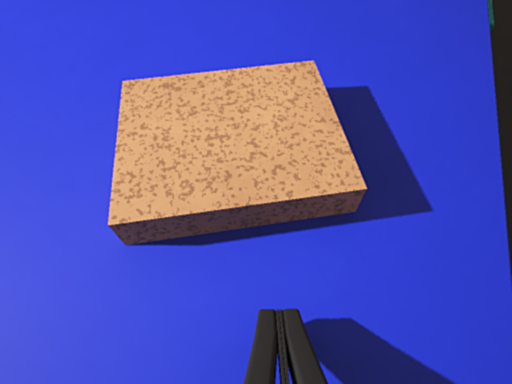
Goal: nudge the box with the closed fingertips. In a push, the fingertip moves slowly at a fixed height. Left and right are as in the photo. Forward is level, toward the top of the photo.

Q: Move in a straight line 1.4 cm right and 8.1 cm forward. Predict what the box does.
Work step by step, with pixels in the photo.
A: The push goes from (278, 318) to (296, 184).
In the photo, it goes mostly up.
The center of mass is at (230, 141).
The push's line passes right of the center of mass.
Pushing up, right of the center of mass, turns it counterclockwise.
Answer: It slides, and turns counterclockwise by about 10° (seen from above).
